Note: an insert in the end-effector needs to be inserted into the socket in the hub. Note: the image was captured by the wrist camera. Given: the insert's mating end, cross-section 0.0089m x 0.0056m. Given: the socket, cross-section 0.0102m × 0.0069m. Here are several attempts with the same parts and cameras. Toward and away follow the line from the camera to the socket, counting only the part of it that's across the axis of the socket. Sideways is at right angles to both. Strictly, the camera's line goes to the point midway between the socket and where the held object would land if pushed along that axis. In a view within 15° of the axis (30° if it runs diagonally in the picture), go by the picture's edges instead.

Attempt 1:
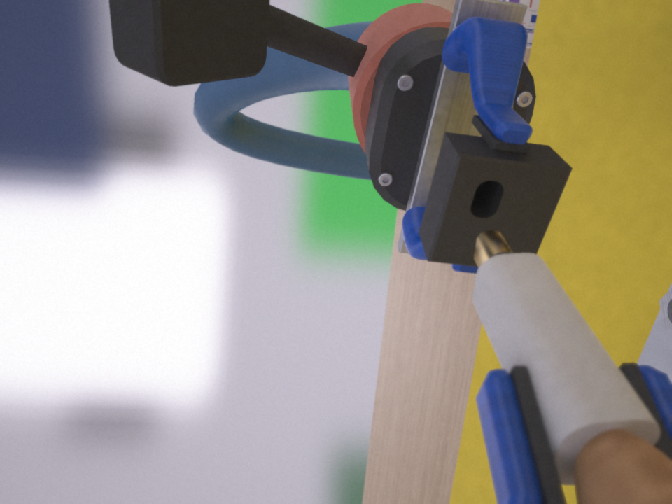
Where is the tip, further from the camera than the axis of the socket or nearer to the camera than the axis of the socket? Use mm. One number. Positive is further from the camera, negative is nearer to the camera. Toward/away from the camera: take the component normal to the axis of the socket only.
1

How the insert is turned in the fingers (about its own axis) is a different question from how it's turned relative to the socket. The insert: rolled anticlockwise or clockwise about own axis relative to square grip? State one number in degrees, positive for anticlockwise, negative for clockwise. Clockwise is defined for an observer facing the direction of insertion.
0

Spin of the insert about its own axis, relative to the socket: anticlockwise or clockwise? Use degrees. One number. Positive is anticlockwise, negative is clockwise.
9

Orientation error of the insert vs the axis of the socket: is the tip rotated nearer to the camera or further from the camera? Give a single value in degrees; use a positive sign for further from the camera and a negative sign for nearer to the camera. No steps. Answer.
-3
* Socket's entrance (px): [486, 199]
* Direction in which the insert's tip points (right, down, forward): [-0.06, -0.57, 0.82]

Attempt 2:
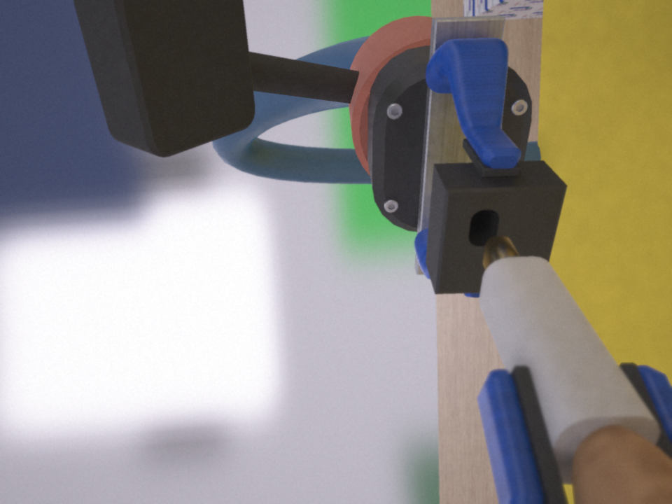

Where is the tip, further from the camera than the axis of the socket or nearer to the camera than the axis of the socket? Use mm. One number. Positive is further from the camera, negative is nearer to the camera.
0

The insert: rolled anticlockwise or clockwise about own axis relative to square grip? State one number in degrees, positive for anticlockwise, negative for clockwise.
0

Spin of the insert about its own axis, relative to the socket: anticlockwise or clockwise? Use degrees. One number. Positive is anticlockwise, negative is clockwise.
0

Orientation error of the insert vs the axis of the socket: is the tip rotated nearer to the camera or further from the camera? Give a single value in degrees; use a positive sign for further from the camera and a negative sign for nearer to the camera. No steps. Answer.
0
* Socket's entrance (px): [483, 228]
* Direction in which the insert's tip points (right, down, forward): [-0.01, -0.54, 0.84]

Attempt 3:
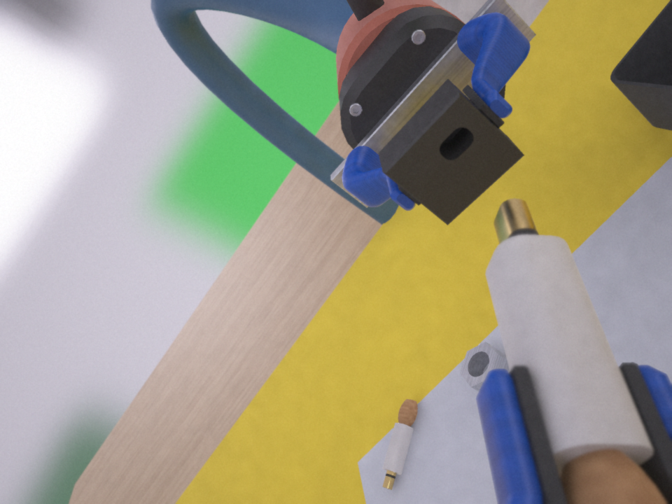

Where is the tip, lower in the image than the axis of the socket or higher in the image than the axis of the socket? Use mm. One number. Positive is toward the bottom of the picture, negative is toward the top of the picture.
-1

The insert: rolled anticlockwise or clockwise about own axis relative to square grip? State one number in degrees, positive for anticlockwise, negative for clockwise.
-5

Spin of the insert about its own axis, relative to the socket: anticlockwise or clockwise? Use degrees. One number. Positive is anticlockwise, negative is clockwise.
37

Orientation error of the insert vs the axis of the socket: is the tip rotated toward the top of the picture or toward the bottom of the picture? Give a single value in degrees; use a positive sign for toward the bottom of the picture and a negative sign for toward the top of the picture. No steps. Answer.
-16
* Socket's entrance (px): [456, 144]
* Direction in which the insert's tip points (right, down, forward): [0.01, -0.75, 0.67]

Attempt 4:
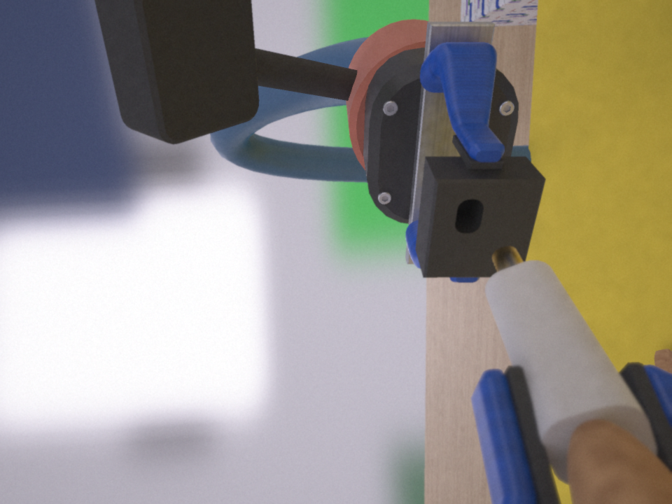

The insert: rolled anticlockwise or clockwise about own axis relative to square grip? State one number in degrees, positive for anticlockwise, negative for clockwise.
25

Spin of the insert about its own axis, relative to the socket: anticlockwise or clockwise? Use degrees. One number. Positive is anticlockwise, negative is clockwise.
27

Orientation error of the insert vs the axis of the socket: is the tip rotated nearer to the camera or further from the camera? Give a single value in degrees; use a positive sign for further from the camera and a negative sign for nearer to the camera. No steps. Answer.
5
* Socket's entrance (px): [469, 216]
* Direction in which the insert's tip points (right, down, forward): [0.06, -0.48, 0.88]

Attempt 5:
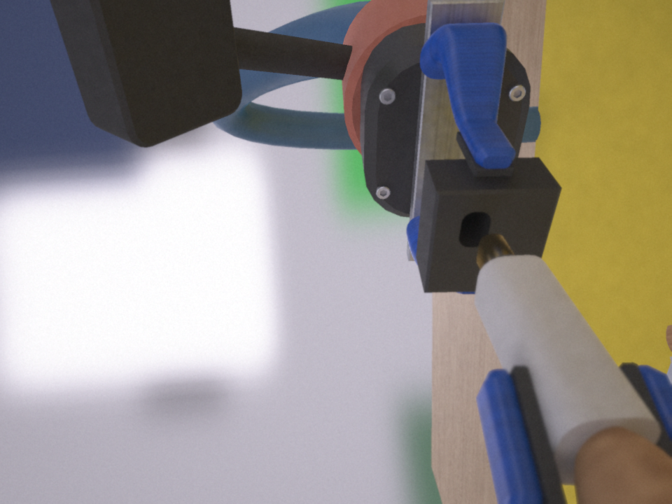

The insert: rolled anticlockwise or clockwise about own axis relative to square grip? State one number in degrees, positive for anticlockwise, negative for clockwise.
0

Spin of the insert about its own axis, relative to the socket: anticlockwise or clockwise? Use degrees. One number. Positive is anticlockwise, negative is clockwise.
0

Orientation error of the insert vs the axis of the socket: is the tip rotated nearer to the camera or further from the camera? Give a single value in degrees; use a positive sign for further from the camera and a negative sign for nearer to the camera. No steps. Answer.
2
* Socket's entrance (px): [474, 230]
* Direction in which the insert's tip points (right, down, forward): [-0.04, -0.55, 0.83]

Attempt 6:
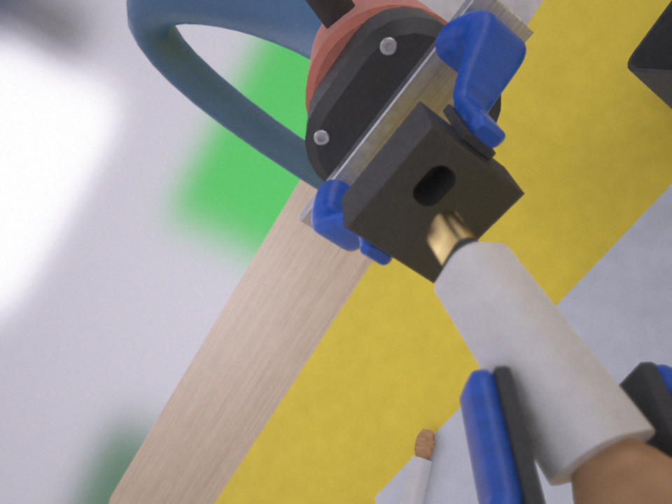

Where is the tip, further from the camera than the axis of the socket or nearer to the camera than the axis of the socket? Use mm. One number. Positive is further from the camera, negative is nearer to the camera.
5

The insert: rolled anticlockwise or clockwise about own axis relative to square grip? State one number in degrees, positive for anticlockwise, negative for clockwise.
-21

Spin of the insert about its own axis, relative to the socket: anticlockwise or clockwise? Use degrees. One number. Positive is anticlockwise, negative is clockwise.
19

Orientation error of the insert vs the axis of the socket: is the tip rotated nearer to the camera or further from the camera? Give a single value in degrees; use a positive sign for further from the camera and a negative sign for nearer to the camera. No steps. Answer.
-19
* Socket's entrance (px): [434, 186]
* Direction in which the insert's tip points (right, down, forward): [-0.30, -0.68, 0.67]

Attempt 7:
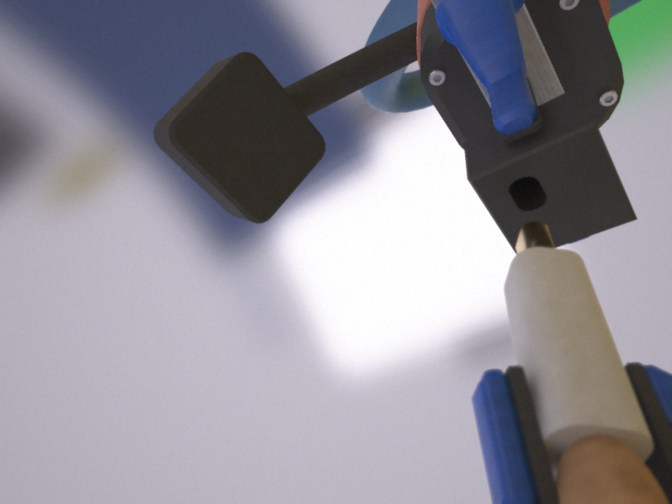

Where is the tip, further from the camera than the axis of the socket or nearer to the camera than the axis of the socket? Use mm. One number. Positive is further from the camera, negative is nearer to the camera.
2

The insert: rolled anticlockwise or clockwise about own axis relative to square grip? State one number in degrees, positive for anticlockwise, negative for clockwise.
-2

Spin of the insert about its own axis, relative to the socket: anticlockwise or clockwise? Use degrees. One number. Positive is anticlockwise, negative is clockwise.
-36

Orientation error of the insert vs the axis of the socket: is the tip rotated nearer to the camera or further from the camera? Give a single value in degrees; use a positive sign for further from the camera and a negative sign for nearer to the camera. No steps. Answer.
6
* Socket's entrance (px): [527, 194]
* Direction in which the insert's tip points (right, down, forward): [0.14, -0.62, 0.77]

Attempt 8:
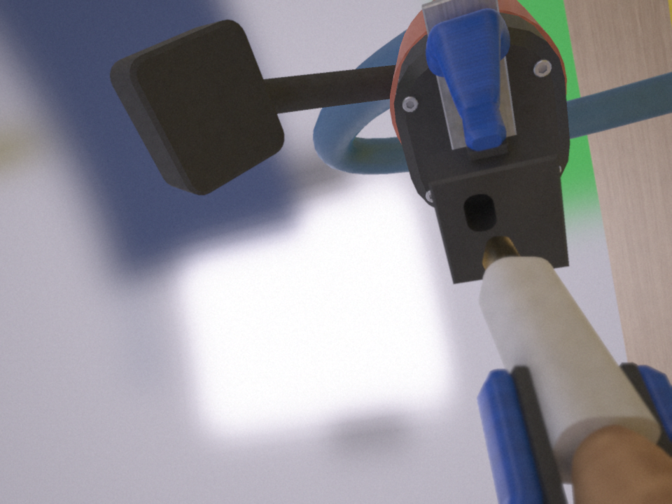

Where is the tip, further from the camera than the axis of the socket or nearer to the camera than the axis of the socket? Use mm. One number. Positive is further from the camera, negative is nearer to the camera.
5

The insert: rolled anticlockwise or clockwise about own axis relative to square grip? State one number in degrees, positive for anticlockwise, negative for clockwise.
-2

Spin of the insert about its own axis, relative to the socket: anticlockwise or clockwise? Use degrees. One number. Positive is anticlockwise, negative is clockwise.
-19
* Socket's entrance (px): [480, 213]
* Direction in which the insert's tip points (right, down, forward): [-0.01, -0.54, 0.84]
